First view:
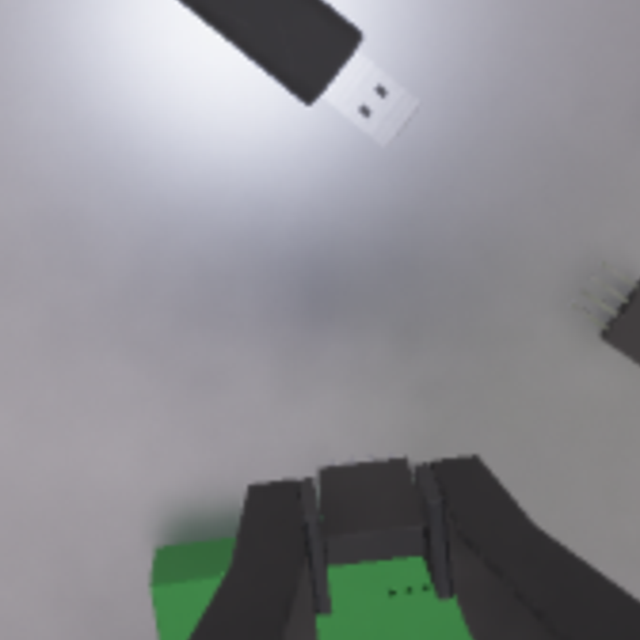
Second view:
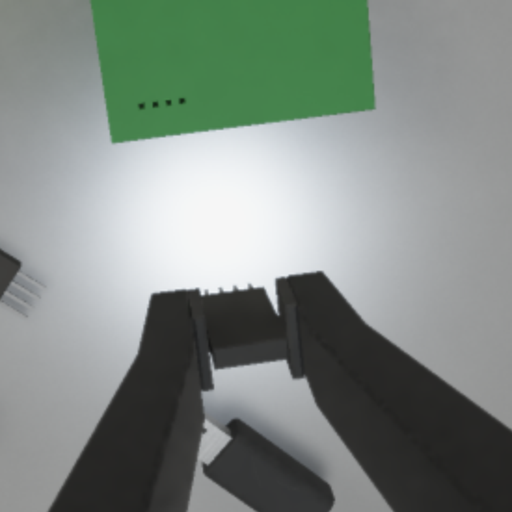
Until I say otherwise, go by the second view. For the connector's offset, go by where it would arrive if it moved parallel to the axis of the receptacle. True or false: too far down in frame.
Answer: True

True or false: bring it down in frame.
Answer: False

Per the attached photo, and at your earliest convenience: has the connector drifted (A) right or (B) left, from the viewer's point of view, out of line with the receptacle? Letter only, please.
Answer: A

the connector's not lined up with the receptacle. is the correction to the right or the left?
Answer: to the left

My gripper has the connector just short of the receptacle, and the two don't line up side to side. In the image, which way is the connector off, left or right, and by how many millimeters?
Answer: Right, 10.7 mm

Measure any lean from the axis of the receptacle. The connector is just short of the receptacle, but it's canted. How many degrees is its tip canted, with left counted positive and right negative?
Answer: +2°
